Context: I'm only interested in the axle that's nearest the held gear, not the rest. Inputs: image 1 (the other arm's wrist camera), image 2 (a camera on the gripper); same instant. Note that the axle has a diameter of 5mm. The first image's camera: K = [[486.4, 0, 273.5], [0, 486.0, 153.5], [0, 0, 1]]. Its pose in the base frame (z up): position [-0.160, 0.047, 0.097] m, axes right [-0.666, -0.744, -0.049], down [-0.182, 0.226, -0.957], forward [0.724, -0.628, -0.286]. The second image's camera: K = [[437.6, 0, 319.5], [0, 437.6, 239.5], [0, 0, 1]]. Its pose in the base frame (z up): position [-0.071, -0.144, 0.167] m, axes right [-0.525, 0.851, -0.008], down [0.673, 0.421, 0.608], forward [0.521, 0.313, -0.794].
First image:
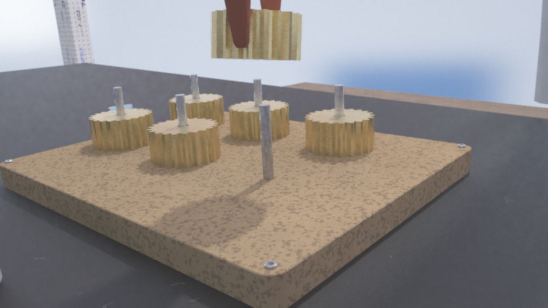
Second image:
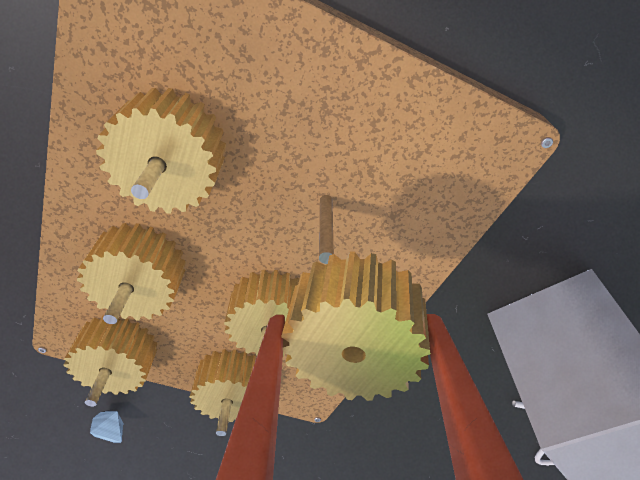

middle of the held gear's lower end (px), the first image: x=255, y=59
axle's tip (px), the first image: x=264, y=104
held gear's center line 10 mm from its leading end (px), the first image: x=256, y=35
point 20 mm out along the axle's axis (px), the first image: x=262, y=60
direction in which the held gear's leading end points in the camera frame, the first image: [-0.03, 0.98, 0.18]
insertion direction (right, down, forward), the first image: [0.05, 0.96, 0.29]
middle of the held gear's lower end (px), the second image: x=358, y=304
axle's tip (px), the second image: x=326, y=258
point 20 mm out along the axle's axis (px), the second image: x=326, y=301
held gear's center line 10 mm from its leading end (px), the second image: x=355, y=329
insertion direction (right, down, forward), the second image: [0.01, -0.61, 0.79]
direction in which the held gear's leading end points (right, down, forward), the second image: [0.13, -0.57, 0.81]
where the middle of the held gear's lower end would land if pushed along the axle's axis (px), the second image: x=354, y=257
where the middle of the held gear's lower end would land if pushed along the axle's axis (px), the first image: x=258, y=108
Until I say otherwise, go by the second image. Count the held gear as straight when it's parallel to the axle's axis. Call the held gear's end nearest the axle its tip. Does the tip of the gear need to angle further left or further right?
Further left
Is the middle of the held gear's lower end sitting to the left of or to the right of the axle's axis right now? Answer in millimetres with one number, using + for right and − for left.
9.2
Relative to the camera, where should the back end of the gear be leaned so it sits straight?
Away from the camera
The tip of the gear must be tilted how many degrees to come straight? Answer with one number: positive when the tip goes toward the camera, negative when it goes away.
+3°
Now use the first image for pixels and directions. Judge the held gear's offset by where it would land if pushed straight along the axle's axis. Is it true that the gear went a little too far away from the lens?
No
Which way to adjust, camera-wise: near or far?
Far.
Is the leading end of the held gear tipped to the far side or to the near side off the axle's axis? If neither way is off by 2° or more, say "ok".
near side
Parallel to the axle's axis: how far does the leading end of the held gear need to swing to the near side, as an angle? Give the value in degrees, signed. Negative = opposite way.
-6
